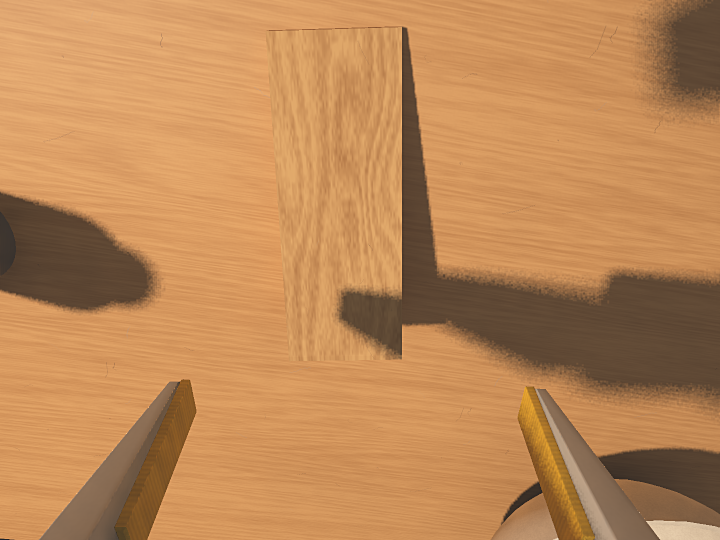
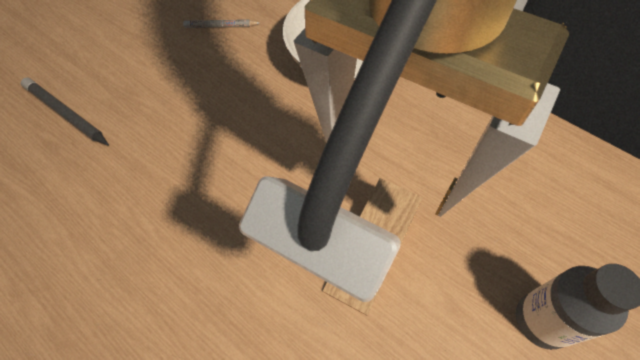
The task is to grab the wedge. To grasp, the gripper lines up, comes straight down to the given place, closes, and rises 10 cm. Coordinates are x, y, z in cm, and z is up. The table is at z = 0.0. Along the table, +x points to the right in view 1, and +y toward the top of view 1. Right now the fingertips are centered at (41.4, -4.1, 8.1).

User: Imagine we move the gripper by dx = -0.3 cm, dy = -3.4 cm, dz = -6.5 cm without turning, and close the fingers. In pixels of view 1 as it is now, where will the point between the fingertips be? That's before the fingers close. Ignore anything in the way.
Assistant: (353, 340)

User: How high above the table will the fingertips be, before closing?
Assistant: 1.5 cm

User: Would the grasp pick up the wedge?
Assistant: Yes

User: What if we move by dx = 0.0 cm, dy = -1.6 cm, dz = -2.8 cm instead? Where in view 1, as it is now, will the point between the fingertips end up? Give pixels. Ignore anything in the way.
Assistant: (358, 368)

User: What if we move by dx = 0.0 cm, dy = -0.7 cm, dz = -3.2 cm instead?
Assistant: (358, 337)

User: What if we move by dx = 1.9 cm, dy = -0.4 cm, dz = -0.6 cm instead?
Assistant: (430, 394)

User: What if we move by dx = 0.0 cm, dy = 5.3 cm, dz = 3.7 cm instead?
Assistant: (354, 306)
